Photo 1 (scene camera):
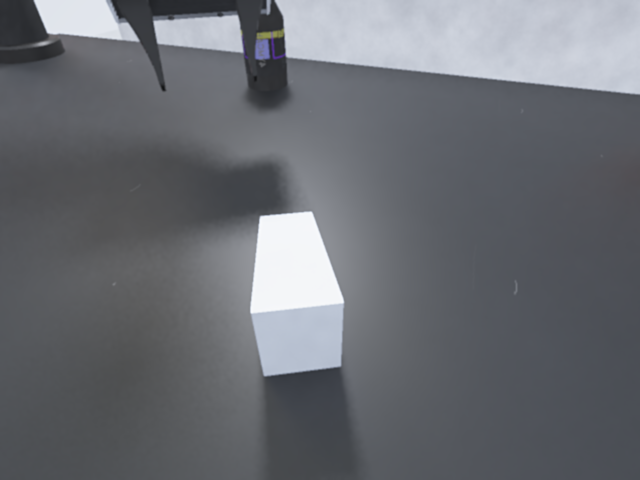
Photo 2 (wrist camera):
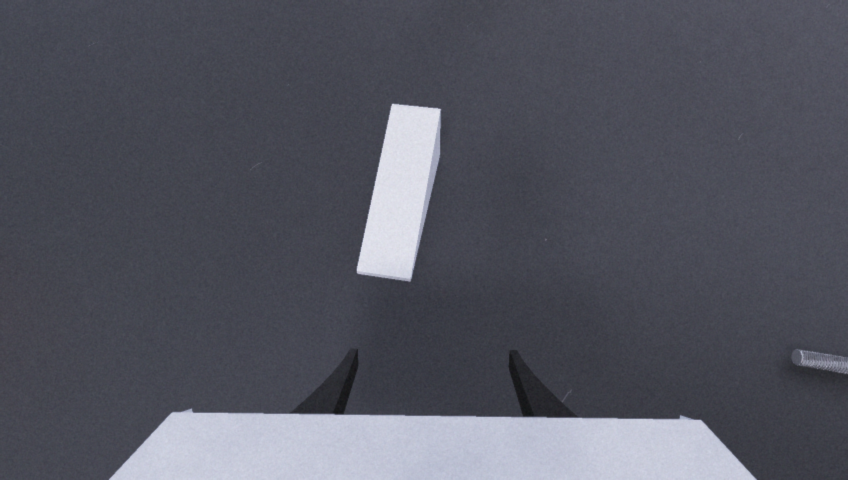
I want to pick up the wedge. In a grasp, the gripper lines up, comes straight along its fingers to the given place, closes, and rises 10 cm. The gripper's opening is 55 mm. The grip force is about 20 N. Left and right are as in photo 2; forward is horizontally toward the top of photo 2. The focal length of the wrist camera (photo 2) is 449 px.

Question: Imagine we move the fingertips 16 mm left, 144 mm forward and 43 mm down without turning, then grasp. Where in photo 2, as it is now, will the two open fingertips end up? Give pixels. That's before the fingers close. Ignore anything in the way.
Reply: (362, 165) and (449, 166)

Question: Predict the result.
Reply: It's held firmly, and lifts cleanly.

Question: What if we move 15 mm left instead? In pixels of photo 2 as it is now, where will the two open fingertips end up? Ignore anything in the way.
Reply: (317, 357) and (467, 358)

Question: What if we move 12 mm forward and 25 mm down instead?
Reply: (368, 352) and (497, 354)

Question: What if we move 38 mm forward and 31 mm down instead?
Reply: (373, 305) and (490, 306)

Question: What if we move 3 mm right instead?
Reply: (365, 356) and (516, 358)

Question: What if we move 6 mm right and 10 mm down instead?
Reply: (378, 367) and (521, 368)

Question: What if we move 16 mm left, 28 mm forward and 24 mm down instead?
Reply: (334, 317) and (458, 318)

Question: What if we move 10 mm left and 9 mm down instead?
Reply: (333, 366) and (478, 367)

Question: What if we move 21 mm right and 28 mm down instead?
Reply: (417, 382) and (551, 383)
